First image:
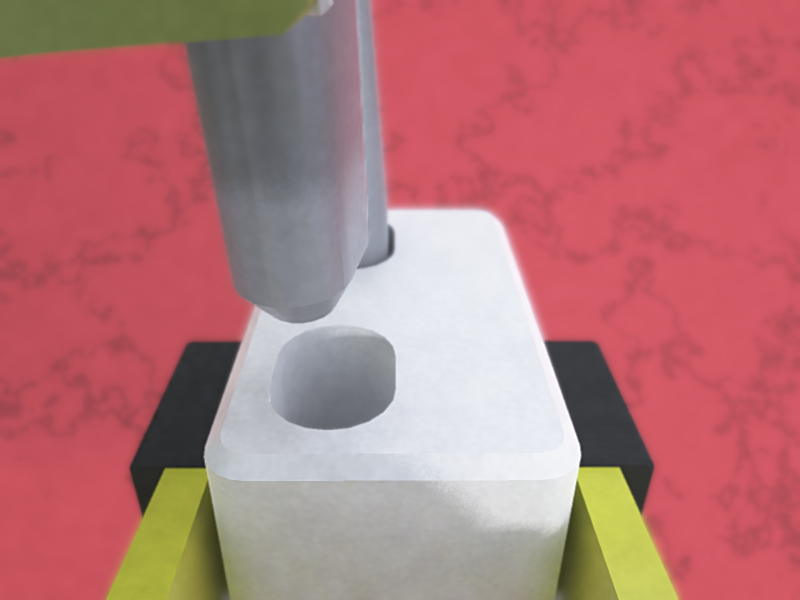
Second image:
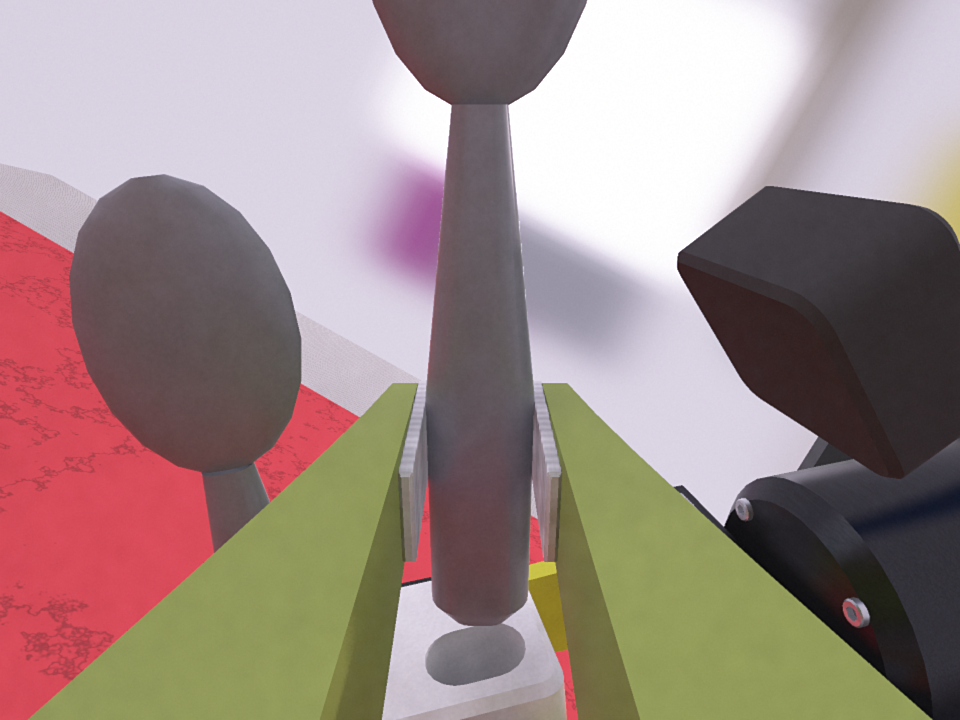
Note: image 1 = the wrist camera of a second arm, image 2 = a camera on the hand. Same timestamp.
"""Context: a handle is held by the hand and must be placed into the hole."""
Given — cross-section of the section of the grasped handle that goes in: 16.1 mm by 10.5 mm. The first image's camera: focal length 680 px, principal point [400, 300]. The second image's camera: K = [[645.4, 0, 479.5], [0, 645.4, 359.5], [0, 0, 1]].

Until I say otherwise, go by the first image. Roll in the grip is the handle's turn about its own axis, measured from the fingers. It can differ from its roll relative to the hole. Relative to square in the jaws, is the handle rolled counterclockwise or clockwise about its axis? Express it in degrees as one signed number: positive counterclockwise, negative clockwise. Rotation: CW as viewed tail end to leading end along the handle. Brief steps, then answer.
Across its leading end, its midline runs from [275, 289] to [340, 295]
Square in the fingers, that would run from [275, 289] to [340, 295]
So it's rolled about 0°
Answer: 0
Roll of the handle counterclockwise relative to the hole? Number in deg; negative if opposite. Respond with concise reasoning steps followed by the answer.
Across its leading end, its midline runs from [275, 289] to [340, 295]
Matched to the hole, that would run from [274, 293] to [342, 291]
So it's rolled about 12° clockwise
Answer: -12
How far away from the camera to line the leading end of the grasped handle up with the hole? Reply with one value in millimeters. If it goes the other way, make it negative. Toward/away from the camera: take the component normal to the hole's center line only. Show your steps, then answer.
The first image: leading end at [308, 292], hole at [334, 371]
The second image: leading end at [479, 612], hole at [475, 652]
Let g be the gap along the axis, d the offset away from the first image's camera, and s the offset to the right in the first image
s ≈ -2.1 mm
In the first image it looks 7.5 mm out along the axis: 0.81 g + 0.58 d + 0.01 s = 7.5
In the second image it looks 1.7 mm across the axis (right is positive): -0.98 d - 0.22 s = 1.7
Solving: g = 10.2 mm, d = -1.3 mm
Answer: 1.3
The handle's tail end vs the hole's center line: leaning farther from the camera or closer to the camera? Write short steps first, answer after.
Leading end at [308, 292]
20 mm back along its center line: [281, 76]
If it were straight, that would be at [292, 69]
The difference has a component of 5.1 px closer to the camera
At about 2.68 px/mm, that's 5.1 / 2.68 = 1.9 mm
Its tail end leans asin(1.9 / 20) = 5° that way, so its leading end points farther from the camera
Answer: closer
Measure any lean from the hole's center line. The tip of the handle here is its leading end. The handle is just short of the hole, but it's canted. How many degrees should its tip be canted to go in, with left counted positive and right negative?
+2°
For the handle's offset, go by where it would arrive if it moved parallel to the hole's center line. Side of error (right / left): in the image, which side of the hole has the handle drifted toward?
Left
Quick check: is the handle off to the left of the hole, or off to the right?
It's off to the left.
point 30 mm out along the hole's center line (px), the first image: [318, 68]
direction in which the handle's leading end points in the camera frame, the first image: [0.02, 0.81, 0.58]
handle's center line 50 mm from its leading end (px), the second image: [479, 330]
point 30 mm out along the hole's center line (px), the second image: [455, 508]
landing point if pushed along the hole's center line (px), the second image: [486, 658]
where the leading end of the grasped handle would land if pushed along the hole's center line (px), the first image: [314, 380]
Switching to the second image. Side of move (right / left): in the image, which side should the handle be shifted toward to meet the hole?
Left
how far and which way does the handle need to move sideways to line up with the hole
1.7 mm left
